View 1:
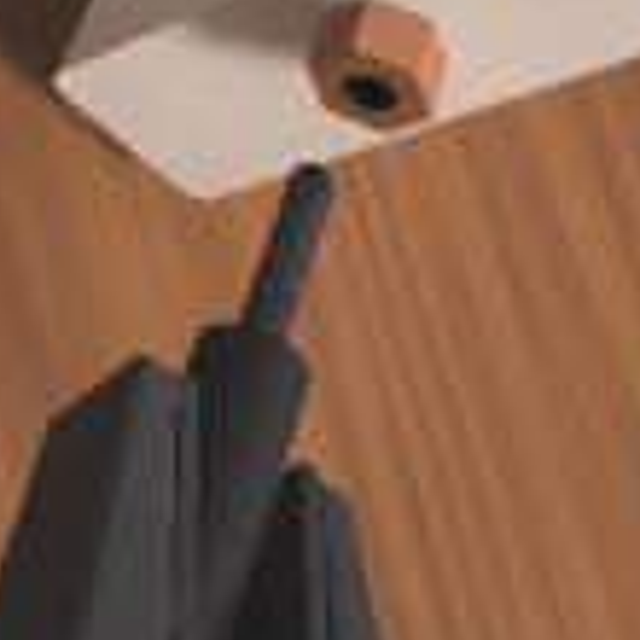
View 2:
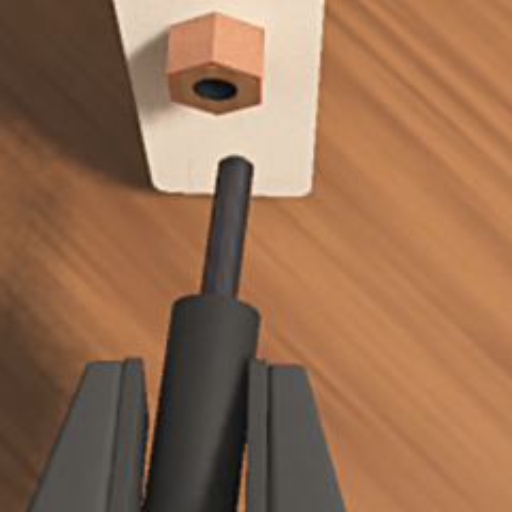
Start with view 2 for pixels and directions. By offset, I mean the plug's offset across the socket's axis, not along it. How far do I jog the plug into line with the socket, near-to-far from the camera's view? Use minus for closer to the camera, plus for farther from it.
-7.0 mm

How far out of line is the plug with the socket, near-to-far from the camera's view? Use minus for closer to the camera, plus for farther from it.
+7.0 mm

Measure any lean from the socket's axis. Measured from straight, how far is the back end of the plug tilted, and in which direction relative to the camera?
4.0°, toward the camera

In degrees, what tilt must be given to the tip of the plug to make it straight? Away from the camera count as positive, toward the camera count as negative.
-4.0°

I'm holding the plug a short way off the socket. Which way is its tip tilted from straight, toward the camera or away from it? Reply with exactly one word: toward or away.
away

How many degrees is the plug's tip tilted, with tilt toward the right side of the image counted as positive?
3.9°

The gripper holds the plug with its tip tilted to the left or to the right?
The tip is tilted to the right.

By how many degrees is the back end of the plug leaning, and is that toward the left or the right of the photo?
3.9°, toward the left.

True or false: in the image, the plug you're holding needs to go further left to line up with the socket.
True

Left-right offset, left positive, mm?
-2.8 mm
